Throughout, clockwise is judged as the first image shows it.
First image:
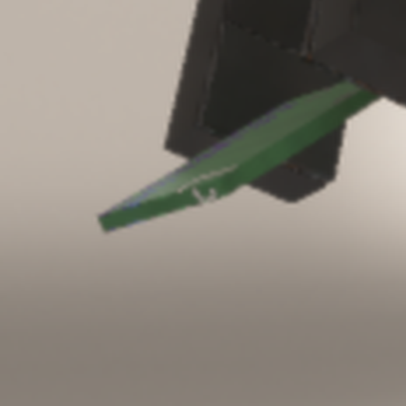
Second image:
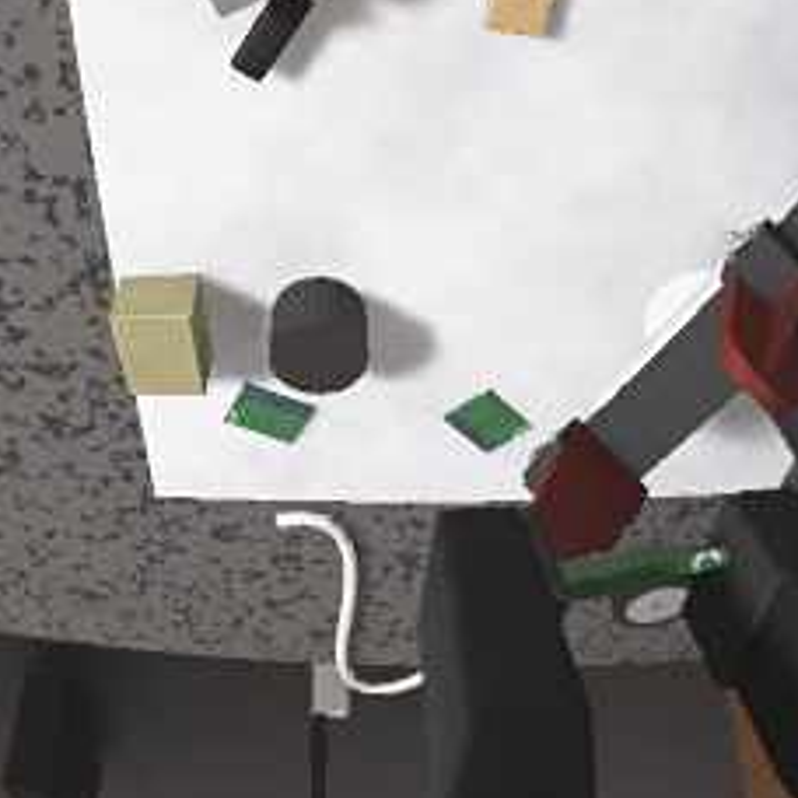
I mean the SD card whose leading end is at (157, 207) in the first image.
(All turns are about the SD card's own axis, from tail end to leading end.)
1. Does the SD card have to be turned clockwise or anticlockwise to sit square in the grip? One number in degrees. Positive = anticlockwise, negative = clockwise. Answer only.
7

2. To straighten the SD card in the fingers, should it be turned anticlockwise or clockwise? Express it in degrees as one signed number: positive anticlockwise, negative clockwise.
7

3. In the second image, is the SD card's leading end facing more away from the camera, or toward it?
away
